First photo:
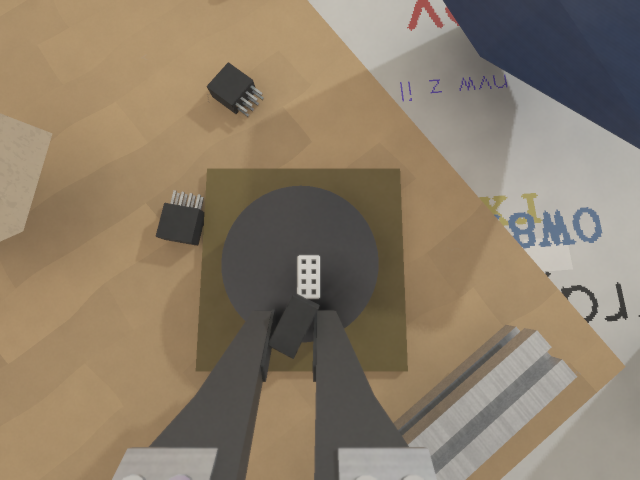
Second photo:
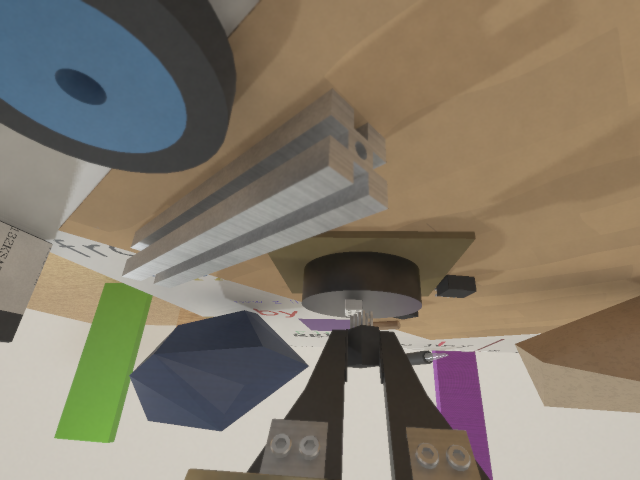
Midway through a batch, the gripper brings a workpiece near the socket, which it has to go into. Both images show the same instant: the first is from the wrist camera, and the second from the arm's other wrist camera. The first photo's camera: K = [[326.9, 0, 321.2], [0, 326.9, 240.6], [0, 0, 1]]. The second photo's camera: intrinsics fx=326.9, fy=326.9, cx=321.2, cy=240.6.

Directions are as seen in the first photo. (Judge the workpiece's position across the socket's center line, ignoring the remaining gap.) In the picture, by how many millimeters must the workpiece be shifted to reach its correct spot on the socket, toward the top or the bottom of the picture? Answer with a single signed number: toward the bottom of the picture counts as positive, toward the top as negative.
-14.1 mm
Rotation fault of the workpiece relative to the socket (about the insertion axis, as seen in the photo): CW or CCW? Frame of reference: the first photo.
CW
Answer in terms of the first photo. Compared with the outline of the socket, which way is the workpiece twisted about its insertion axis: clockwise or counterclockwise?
It's twisted clockwise.
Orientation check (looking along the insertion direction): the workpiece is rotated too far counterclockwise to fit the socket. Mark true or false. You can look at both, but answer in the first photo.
False
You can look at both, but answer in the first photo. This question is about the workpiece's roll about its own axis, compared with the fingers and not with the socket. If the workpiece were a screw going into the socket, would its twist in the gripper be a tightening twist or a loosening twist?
It would be a tightening twist of 27 degrees.
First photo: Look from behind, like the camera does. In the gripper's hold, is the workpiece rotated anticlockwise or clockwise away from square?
It's rotated clockwise by 27 degrees.
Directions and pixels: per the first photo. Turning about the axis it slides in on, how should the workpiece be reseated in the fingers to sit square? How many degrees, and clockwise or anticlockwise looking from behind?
27 degrees anticlockwise
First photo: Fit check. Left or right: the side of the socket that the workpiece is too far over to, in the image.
Left
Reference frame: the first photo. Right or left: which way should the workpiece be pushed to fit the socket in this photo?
It should be pushed to the right.
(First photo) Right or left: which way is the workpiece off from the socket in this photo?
It's off to the left.
